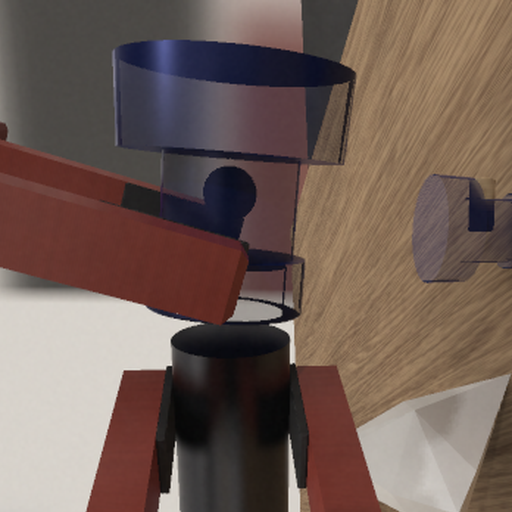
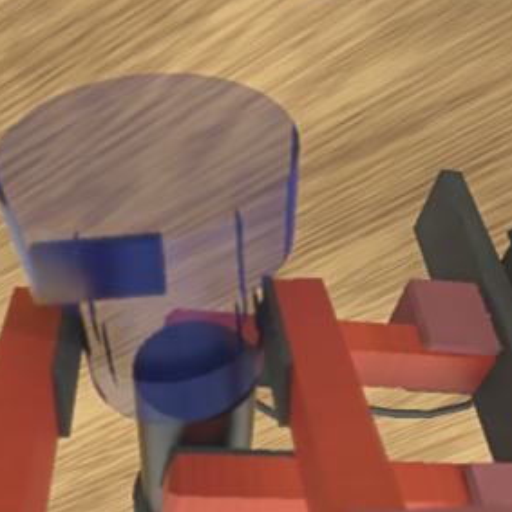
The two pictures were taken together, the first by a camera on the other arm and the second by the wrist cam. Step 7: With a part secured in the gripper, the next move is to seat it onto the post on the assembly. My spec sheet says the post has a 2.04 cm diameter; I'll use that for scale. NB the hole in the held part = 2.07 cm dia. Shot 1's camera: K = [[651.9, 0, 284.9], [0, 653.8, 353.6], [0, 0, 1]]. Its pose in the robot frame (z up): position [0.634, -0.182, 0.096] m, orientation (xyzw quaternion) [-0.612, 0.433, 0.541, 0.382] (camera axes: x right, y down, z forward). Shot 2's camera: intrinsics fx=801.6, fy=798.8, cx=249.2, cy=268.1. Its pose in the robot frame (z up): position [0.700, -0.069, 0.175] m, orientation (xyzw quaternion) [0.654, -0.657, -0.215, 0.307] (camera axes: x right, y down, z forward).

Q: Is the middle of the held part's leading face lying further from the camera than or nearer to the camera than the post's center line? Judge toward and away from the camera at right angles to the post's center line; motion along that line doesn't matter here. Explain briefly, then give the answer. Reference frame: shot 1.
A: Shot 1: leading end at [223, 308], post at [230, 338]
Shot 2: leading end at [176, 356], post at [195, 367]
Let g be the gap along the axis, d the offset away from shot 1's camera, and s the offset to the right in shot 1
s ≈ -1.1 mm
In shot 1 it looks 5.2 mm out along the axis: 0.95 g + 0.31 d = 5.2
In shot 2 it looks -3.0 mm across the axis (right is positive): -1.0 d - 0.05 s = -3.0
Solving: g = 4.5 mm, d = 3.1 mm
=> Further
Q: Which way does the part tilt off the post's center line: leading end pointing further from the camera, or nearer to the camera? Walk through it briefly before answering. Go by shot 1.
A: If it were straight, the part would be seen about 74° from end-on
It's seen about 79° from end-on
Its tail end leans 79 - 74 = 5° further from the camera, so its leading end points nearer to the camera
=> Nearer
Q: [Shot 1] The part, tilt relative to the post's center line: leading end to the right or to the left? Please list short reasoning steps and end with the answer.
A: Leading end at [223, 308]
30 mm back along its center line: [233, 125]
If it were straight, that would be at [219, 124]
The difference has a component of 14.4 px to the right
At about 6.28 px/mm, that's 14.4 / 6.28 = 2.3 mm
Its tail end leans asin(2.3 / 30) = 4° that way, so its leading end points to the left
=> Left
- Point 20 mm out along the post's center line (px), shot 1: [228, 219]
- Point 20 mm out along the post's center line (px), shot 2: [195, 282]
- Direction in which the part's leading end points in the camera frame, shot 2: [0.04, 0.75, 0.66]
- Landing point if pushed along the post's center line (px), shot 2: [177, 374]
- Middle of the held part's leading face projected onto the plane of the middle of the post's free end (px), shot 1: [224, 332]
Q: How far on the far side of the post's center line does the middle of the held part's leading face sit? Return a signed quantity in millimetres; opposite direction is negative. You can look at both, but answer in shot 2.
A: -1.2
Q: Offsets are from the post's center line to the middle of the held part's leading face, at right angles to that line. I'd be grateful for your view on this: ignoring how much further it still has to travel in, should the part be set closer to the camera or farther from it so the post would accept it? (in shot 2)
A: farther
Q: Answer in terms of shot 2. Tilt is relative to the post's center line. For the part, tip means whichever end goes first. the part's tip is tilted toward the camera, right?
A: yes
